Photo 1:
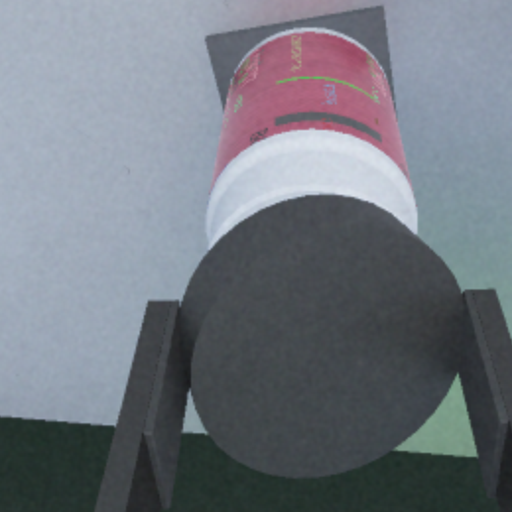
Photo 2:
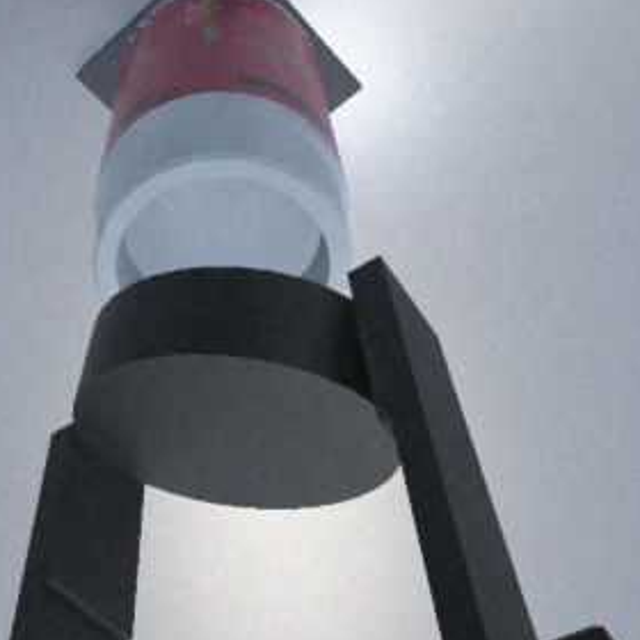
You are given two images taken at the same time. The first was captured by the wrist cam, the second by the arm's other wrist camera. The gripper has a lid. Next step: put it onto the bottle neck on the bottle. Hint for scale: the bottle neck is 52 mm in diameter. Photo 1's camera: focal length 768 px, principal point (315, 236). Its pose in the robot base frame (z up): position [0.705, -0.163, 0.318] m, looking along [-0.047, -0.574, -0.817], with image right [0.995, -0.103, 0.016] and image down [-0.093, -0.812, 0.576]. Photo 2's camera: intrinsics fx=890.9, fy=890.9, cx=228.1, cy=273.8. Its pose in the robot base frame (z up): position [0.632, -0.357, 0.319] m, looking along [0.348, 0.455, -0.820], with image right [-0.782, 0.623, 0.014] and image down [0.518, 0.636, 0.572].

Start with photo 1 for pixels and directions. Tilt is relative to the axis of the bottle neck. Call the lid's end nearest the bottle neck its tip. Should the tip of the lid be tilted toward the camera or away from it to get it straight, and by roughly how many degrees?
Toward the camera, 11°
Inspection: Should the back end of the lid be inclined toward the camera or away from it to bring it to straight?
The back end should be inclined 11° away from the camera.
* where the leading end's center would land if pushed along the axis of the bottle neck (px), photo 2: (243, 290)
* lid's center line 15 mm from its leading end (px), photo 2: (236, 434)
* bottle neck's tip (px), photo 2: (223, 271)
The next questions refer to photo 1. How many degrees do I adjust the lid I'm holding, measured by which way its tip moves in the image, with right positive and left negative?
17°
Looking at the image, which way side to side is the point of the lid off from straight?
Left
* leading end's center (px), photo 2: (246, 360)
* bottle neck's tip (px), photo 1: (313, 279)
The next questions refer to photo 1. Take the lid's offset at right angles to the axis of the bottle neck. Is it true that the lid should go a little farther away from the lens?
Yes
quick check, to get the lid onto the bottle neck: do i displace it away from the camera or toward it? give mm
away from the camera, 6 mm
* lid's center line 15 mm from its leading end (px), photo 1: (333, 355)
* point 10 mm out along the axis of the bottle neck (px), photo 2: (223, 301)
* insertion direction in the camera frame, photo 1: [-0.02, -0.58, 0.82]
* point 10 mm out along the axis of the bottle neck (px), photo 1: (313, 306)
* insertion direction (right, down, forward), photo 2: [-0.01, -0.57, 0.82]
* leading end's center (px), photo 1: (310, 318)
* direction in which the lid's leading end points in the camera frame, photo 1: [-0.30, -0.39, 0.87]
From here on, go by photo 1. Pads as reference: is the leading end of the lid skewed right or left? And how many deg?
left, 17°
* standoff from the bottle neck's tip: 21 mm
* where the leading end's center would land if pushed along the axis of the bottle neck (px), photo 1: (309, 258)
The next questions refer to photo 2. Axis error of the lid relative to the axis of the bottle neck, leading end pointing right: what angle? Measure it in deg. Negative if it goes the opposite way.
9
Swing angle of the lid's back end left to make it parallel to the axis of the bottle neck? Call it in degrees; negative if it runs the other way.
-9
